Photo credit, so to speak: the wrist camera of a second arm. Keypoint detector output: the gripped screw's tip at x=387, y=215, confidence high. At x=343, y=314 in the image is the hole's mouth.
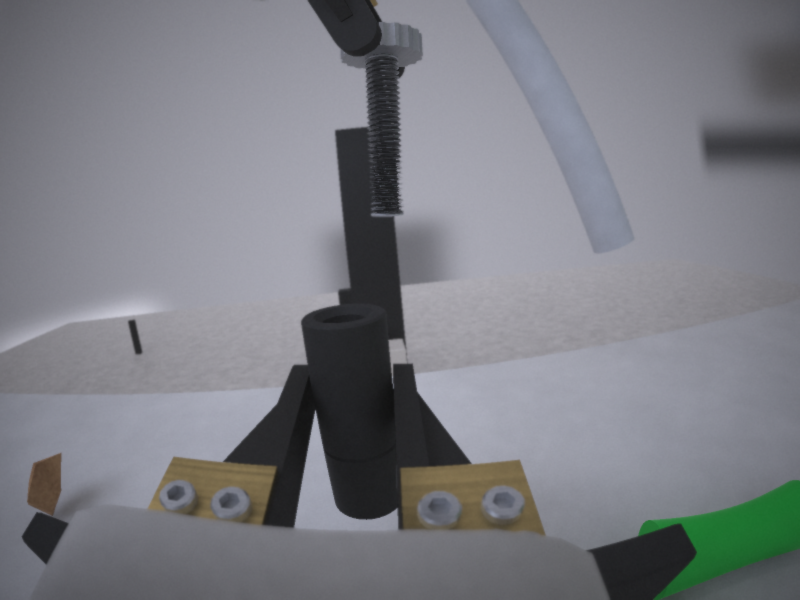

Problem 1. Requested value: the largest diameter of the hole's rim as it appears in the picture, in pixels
46

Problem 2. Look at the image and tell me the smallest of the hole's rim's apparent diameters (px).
12

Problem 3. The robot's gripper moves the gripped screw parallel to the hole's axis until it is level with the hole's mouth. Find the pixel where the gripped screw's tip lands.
x=393, y=286

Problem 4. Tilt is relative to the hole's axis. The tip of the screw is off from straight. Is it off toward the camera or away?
away

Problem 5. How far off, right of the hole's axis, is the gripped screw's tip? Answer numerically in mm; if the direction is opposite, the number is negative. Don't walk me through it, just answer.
11.3

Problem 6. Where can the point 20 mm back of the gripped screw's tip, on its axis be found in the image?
x=384, y=130

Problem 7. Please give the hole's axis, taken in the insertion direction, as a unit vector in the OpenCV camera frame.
[0.08, 0.97, 0.23]

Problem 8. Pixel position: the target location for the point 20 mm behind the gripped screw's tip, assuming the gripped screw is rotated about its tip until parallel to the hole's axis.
x=380, y=131

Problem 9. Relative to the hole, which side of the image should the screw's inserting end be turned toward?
Right

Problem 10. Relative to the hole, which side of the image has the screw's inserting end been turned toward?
Left

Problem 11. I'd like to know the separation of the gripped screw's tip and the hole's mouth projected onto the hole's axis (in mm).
17.2

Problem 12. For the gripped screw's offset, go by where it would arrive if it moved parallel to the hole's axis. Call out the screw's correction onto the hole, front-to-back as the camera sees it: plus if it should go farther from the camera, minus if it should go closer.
-20.5 mm

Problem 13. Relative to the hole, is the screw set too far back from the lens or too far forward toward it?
Too far back from the lens, 20.5 mm.

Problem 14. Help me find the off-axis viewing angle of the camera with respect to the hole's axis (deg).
75
